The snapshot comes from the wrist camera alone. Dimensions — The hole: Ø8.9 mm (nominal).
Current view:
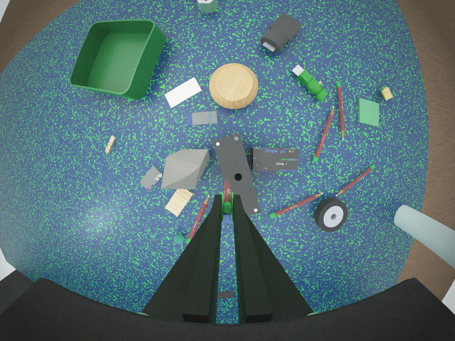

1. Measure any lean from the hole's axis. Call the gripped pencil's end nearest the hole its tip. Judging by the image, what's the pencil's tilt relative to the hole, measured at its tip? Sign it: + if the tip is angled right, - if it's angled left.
-3°

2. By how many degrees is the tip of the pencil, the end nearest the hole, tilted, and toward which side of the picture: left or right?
3° to the left

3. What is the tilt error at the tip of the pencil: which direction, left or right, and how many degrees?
Left, 3°

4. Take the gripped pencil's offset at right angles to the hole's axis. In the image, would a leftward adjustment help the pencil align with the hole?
No

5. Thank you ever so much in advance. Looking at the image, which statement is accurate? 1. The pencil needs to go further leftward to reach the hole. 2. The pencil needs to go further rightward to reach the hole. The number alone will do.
2

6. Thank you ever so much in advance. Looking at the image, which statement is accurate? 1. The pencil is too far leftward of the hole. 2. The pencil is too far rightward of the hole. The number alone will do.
1

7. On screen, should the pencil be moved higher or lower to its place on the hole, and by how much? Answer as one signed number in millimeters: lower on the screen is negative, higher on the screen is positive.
+3.0 mm

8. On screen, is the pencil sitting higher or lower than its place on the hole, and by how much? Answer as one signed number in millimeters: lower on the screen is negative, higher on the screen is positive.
-3.0 mm

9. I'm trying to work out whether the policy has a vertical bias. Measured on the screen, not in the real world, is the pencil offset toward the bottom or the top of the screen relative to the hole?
Bottom
